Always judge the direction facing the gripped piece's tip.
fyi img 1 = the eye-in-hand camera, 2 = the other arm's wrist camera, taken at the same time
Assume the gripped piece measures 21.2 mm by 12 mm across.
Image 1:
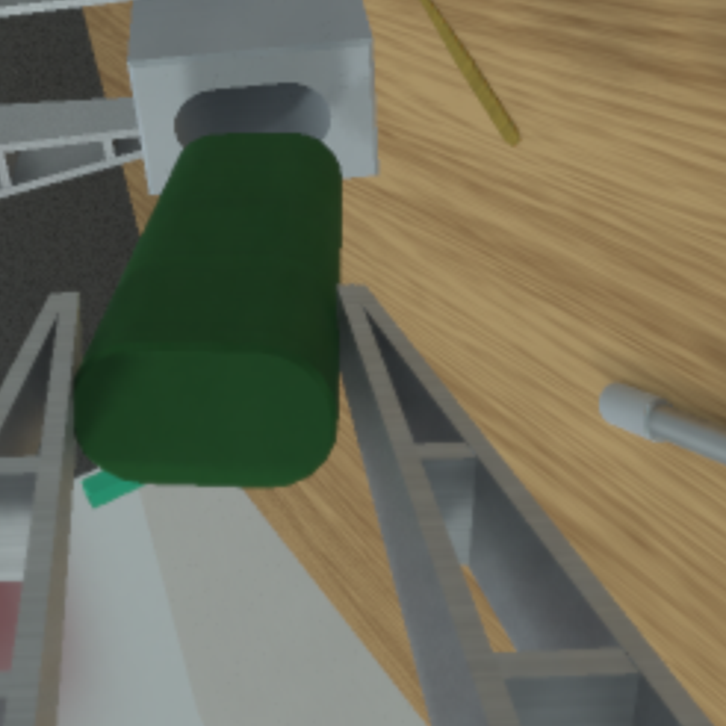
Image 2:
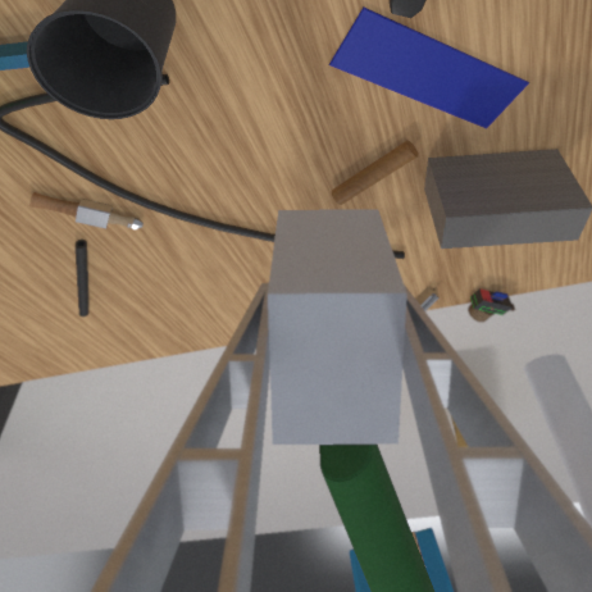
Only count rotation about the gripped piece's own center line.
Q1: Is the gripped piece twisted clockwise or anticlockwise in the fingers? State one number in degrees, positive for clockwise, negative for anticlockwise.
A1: 3
